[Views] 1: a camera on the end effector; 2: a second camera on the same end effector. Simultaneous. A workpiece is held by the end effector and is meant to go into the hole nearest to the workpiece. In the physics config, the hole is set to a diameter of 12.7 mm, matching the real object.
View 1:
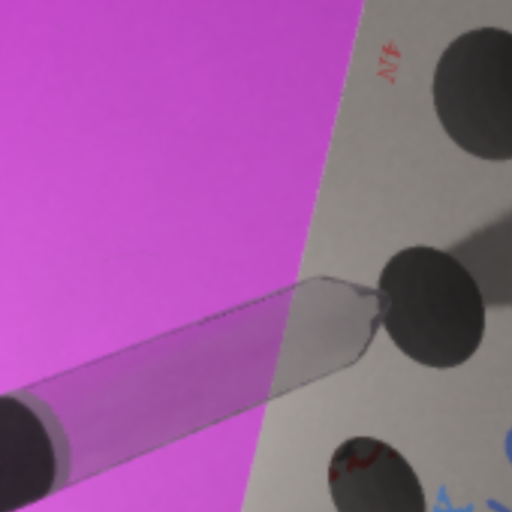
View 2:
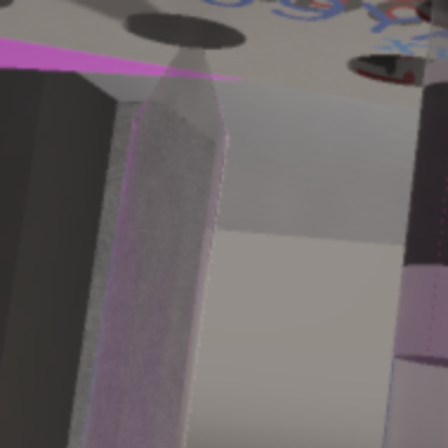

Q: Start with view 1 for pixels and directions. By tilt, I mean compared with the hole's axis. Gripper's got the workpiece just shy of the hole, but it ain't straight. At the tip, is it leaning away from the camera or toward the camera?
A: Away
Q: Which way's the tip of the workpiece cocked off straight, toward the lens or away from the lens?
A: Away
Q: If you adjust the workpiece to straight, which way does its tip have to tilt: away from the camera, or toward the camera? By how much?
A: Toward the camera, 5 degrees
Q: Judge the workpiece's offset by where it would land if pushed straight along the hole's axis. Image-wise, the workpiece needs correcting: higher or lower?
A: Lower
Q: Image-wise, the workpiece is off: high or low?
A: High
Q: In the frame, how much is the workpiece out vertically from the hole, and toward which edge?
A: 2.2 mm, toward the top edge
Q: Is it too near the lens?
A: No
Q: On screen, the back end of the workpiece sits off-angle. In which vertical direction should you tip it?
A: Up
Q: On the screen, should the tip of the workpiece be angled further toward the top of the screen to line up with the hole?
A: No
